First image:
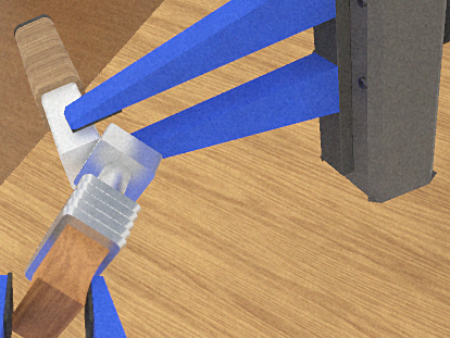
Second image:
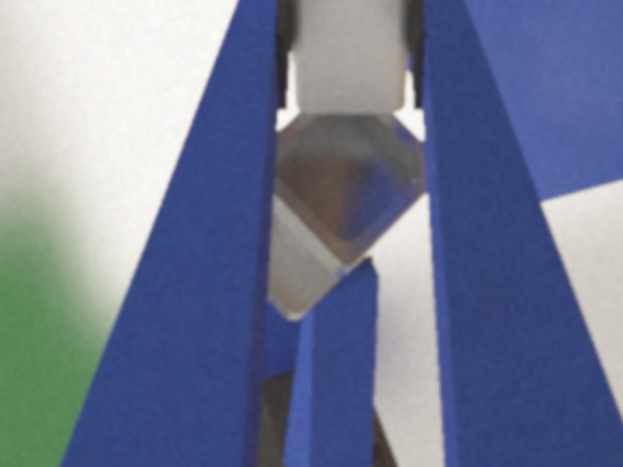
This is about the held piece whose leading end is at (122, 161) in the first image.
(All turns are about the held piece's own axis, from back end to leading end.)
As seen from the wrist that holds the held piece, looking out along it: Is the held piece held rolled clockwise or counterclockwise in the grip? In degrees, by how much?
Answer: clockwise, 25 degrees

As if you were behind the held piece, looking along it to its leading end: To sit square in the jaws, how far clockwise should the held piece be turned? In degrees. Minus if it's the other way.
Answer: -25

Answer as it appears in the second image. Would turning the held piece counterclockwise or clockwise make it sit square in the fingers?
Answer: clockwise

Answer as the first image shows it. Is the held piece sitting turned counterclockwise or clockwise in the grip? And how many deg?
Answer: clockwise, 25 degrees
